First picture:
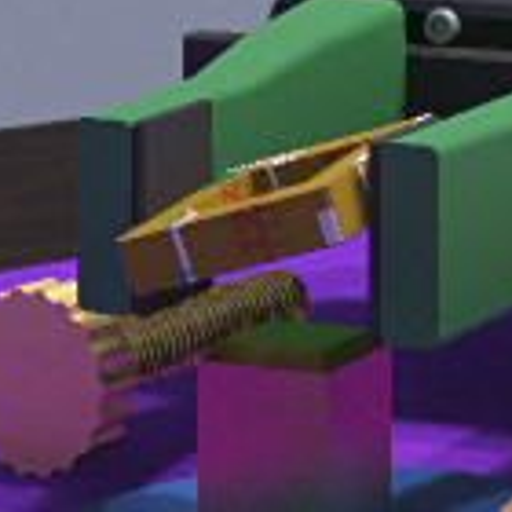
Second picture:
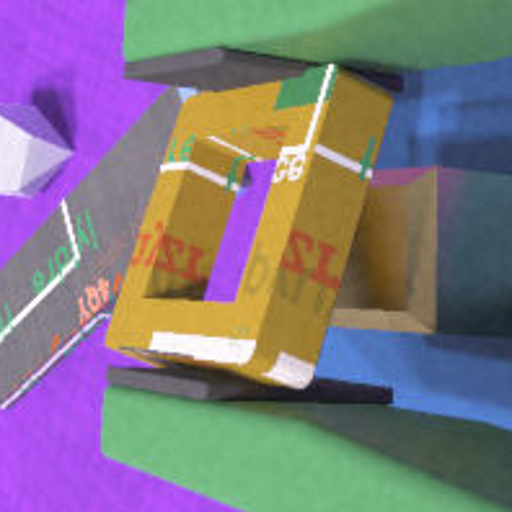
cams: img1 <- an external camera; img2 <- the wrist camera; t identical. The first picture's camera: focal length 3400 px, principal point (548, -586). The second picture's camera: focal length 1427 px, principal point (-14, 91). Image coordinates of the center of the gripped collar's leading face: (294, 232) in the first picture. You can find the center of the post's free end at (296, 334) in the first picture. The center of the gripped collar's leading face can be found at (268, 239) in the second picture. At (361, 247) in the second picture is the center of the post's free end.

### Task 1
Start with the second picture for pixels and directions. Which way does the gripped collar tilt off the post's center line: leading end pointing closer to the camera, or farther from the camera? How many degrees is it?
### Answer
Closer, 9°
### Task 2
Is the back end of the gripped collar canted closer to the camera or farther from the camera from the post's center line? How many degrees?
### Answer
Farther, 9°
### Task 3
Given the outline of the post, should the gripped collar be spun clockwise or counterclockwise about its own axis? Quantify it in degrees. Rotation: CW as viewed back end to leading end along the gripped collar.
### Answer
Counterclockwise, 1°
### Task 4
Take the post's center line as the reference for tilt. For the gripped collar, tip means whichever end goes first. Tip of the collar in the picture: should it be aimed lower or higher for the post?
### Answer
higher
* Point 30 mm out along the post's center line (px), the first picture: (297, 77)
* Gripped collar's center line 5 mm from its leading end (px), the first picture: (281, 191)
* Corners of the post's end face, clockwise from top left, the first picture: (222, 341), (273, 319), (369, 328), (320, 351)
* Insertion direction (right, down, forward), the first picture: [0.00, 1.00, -0.04]
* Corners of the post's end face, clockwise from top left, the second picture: (321, 189), (407, 184), (405, 311), (317, 307)
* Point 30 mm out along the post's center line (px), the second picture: (122, 225)
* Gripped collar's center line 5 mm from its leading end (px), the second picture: (227, 221)
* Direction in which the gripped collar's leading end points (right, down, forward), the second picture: [0.87, 0.40, 0.29]
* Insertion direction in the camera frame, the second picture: [0.87, 0.12, 0.47]
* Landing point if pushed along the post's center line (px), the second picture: (358, 247)
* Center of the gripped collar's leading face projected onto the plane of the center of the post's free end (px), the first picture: (294, 335)
